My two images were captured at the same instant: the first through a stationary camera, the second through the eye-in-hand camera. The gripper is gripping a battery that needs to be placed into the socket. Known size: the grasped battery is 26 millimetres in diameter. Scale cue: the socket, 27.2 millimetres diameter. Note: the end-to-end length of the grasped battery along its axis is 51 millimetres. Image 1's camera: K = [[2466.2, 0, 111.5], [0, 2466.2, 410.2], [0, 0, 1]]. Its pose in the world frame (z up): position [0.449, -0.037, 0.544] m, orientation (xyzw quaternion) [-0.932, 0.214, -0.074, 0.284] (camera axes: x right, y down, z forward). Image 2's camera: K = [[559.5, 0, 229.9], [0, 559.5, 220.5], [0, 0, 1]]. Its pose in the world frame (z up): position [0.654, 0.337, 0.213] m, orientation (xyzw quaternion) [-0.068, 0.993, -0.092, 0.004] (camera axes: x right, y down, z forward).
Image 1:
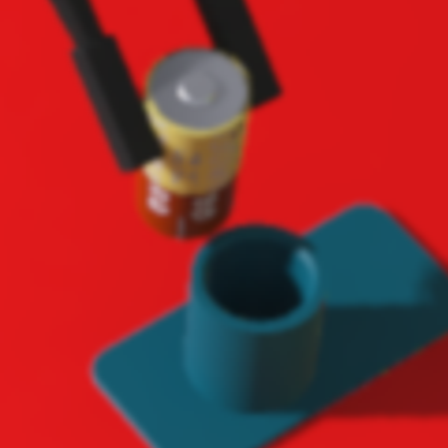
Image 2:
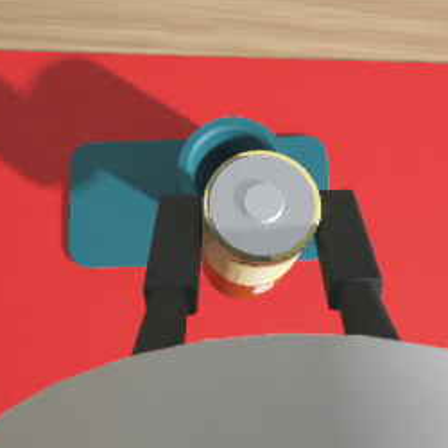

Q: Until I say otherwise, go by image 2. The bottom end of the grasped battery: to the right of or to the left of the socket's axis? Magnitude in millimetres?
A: right, 3.1 mm

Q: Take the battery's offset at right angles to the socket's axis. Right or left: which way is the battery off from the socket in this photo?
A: It's off to the right.

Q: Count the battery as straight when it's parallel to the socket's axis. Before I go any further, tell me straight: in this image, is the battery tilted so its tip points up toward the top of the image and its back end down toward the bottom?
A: No

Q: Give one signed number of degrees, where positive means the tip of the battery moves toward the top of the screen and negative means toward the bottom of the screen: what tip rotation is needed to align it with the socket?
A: 6.8

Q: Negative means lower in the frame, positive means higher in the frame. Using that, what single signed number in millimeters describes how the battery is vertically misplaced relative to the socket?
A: -29.1 mm

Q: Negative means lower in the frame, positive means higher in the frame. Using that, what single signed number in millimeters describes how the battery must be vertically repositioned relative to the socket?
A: +29.1 mm
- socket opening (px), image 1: (259, 276)
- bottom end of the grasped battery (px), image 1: (185, 198)
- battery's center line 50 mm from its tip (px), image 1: (198, 89)
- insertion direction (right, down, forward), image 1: [-0.02, 0.56, 0.83]
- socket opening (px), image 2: (233, 169)
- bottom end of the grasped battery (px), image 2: (243, 257)
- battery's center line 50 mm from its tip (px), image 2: (262, 203)
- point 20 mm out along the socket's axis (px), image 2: (234, 149)
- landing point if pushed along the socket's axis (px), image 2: (243, 259)
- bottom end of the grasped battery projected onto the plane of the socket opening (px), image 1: (184, 207)
